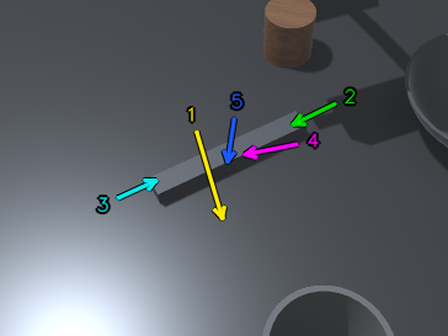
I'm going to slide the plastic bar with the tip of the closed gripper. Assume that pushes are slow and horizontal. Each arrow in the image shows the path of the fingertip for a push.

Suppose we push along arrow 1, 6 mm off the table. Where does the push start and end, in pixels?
From (196, 131) to (222, 217)

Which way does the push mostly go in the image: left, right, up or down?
down

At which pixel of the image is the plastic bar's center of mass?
(230, 155)

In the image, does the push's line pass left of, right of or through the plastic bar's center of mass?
Left of it

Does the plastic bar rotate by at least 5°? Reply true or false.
true
